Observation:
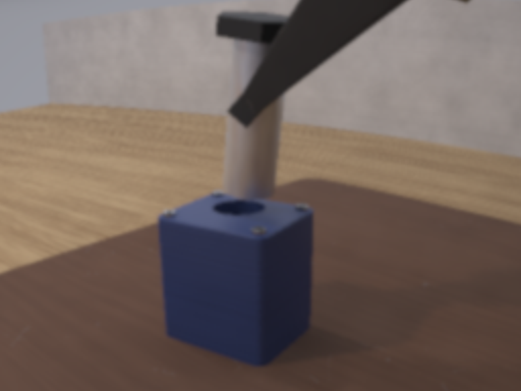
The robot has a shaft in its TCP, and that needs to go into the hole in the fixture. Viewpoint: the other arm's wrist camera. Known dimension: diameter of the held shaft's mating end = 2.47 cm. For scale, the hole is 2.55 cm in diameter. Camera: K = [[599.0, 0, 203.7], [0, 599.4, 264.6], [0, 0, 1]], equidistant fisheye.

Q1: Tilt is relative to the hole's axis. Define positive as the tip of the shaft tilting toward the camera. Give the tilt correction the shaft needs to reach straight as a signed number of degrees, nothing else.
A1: 7
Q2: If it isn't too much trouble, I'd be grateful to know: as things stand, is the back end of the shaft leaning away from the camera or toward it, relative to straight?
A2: Toward
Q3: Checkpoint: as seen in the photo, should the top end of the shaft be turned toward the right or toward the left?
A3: left
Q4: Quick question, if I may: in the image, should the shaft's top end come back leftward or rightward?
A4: It should come back 6° leftward.
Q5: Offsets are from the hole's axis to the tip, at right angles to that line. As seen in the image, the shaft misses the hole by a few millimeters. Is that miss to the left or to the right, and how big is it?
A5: To the right, 4.8 mm
